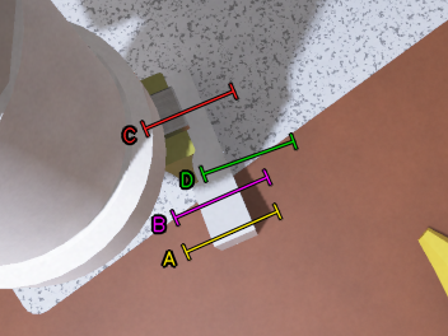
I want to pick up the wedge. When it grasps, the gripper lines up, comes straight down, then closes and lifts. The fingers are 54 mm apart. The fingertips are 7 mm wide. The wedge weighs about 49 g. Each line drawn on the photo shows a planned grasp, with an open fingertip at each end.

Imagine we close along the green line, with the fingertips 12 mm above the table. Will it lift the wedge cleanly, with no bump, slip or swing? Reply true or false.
false
